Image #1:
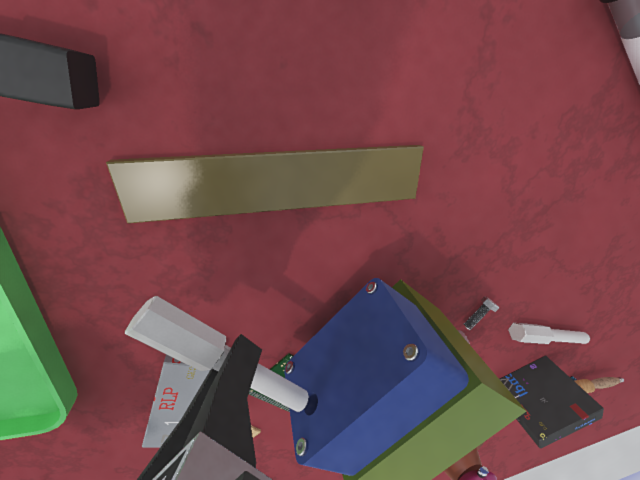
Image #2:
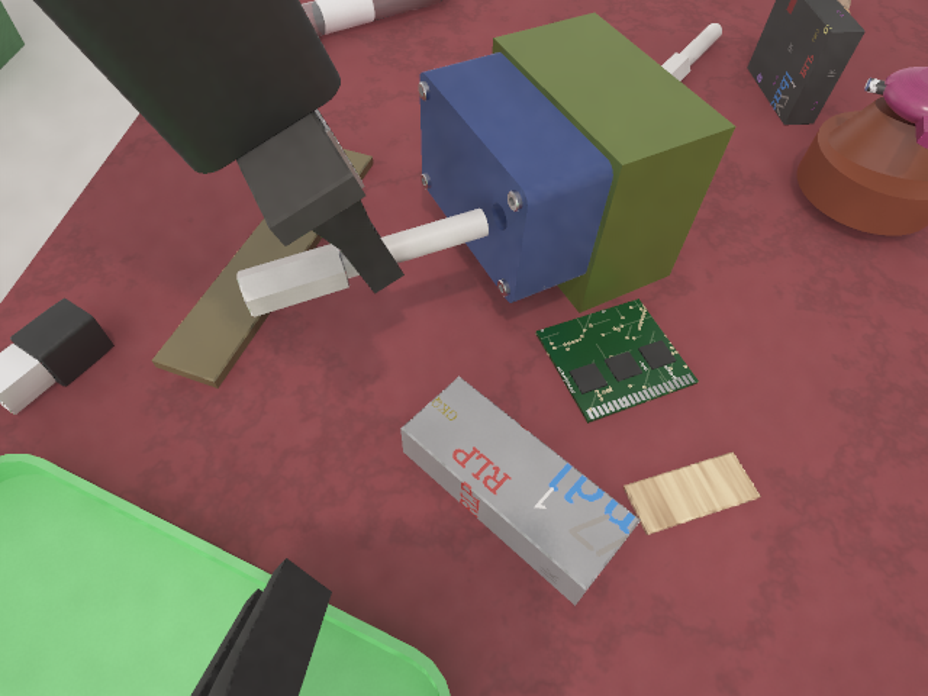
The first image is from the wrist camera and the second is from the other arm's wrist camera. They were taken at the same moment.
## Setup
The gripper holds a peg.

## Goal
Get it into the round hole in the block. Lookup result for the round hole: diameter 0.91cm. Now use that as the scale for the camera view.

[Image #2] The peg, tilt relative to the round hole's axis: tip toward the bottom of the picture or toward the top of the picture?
Down
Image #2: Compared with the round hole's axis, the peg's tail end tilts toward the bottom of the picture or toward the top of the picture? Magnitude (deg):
2 degrees up
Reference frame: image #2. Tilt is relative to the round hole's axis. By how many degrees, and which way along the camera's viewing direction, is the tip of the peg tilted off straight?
6° toward the camera
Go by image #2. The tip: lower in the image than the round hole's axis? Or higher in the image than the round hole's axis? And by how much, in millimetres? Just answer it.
0 mm
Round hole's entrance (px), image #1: (310, 403)
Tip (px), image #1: (300, 400)
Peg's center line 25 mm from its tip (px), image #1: (257, 377)
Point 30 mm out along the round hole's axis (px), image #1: (255, 384)
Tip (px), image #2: (483, 222)
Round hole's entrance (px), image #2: (499, 216)
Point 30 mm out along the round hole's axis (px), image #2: (413, 246)
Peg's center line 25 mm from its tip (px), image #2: (407, 245)
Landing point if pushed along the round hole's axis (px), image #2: (499, 216)
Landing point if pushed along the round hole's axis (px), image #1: (310, 404)
